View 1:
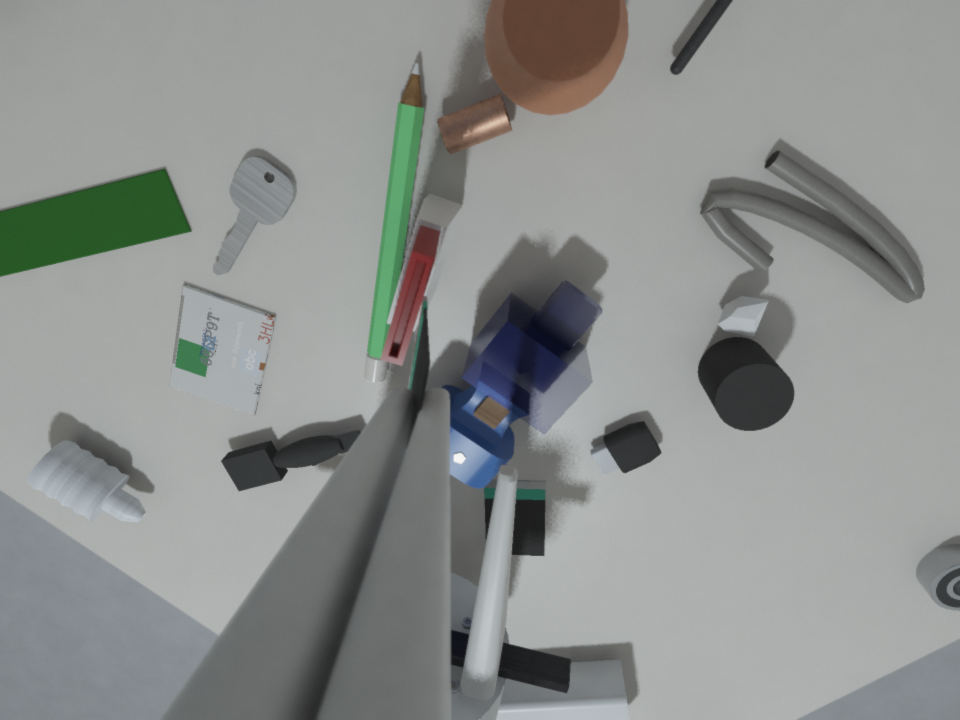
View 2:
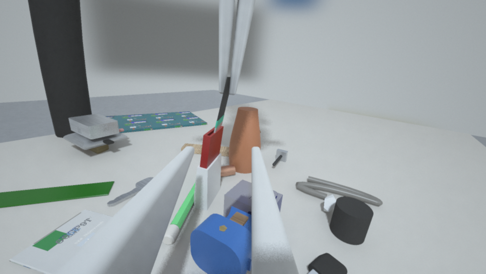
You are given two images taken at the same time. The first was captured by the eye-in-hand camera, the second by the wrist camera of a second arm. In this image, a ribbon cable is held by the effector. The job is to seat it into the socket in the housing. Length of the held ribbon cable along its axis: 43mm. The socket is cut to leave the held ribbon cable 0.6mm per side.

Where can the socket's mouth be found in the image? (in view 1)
[406, 311]
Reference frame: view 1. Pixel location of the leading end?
[416, 344]
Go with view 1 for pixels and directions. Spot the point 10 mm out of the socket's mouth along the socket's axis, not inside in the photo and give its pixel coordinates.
[403, 324]
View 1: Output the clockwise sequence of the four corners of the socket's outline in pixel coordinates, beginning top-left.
[417, 260], [425, 263], [396, 357], [389, 355]
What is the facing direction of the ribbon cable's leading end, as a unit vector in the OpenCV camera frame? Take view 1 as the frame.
[-0.10, -0.40, 0.91]
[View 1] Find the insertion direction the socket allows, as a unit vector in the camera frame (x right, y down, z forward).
[-0.01, -0.44, 0.90]
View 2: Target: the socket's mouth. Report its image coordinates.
[214, 130]
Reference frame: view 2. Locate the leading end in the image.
[218, 128]
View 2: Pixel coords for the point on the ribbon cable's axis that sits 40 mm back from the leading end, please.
[229, 81]
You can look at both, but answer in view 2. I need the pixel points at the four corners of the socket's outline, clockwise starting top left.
[206, 134], [218, 125], [220, 126], [209, 135]
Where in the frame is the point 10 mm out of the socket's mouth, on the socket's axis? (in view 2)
[215, 119]
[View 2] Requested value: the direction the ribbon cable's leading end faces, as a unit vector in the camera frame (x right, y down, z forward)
[-0.26, 0.92, 0.30]
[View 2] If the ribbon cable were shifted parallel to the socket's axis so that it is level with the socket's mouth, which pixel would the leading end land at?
[217, 133]
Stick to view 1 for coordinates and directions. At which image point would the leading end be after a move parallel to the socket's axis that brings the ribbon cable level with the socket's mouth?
[418, 337]
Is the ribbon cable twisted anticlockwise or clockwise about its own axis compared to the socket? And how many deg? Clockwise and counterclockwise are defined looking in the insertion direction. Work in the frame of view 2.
anticlockwise, 7°
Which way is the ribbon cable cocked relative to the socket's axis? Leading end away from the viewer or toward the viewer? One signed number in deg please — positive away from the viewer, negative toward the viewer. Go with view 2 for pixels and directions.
-2
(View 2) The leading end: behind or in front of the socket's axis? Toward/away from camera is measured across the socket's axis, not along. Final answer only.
in front
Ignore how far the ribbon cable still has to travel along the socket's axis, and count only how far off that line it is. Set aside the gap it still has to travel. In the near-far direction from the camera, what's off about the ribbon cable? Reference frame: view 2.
It's too near the camera.
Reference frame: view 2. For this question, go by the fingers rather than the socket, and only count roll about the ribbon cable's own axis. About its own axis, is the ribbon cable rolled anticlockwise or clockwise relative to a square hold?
clockwise
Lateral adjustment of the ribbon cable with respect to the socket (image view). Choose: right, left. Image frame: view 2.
Left
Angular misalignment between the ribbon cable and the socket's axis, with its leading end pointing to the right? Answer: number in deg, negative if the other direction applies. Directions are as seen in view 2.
-5
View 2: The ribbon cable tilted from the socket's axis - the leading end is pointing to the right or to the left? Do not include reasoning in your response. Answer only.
left
